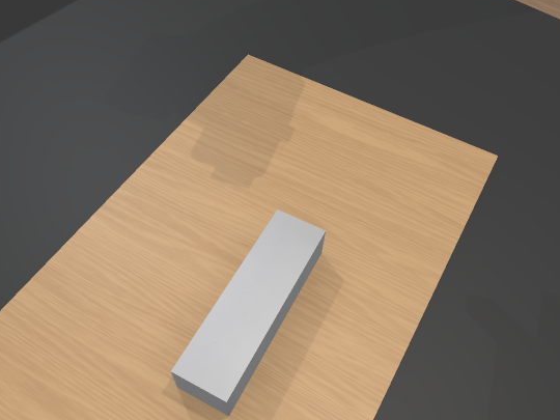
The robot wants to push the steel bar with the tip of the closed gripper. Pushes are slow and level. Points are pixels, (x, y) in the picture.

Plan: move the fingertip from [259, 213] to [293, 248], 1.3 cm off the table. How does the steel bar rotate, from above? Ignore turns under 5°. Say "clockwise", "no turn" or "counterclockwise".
clockwise
